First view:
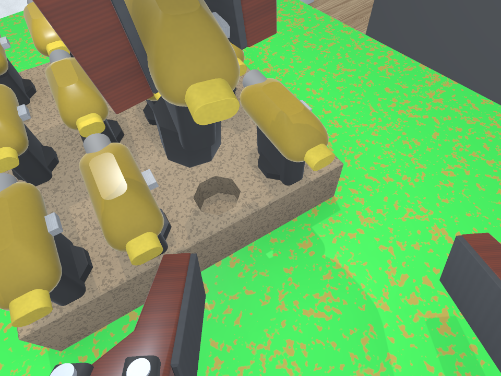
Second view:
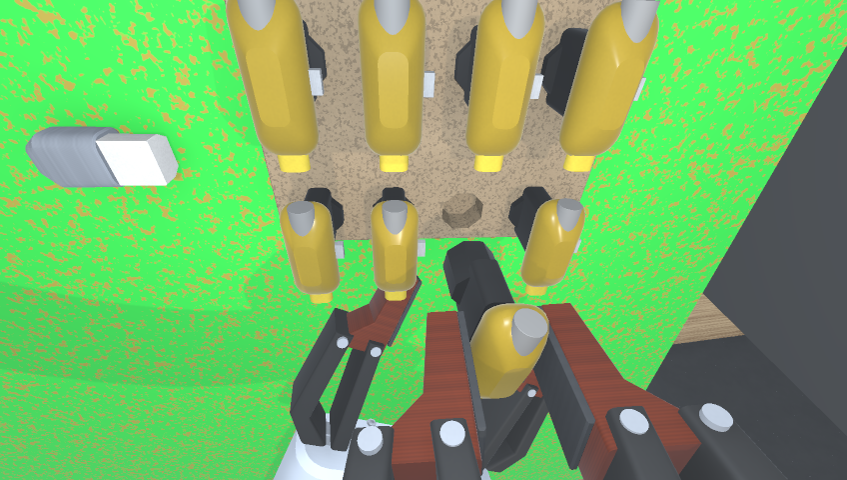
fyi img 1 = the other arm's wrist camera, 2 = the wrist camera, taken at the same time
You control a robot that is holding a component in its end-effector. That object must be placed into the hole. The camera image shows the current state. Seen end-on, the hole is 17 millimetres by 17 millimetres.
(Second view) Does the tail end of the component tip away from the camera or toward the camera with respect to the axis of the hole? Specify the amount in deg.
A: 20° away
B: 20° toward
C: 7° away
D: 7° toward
C
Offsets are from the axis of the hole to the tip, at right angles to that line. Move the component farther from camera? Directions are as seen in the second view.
Yes
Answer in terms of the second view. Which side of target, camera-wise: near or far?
Near.
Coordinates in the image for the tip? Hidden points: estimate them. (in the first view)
x=191, y=144
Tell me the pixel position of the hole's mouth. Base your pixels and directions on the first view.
x=217, y=194
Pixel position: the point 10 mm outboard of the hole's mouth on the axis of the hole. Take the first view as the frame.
x=213, y=179
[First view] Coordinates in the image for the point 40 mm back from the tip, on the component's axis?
x=173, y=17
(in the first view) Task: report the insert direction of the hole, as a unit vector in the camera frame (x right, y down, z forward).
[0.04, 0.56, 0.83]
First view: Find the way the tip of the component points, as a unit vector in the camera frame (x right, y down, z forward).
[-0.08, 0.51, 0.86]
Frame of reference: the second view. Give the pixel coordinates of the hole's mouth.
x=462, y=211
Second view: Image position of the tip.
x=466, y=257
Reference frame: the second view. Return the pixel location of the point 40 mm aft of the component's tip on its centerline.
x=502, y=363
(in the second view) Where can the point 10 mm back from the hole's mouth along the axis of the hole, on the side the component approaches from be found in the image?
x=466, y=224
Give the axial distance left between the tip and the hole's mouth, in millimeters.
30.7 mm
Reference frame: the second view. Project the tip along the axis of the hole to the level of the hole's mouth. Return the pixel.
x=453, y=211
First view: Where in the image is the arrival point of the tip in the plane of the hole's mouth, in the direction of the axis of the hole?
x=207, y=198
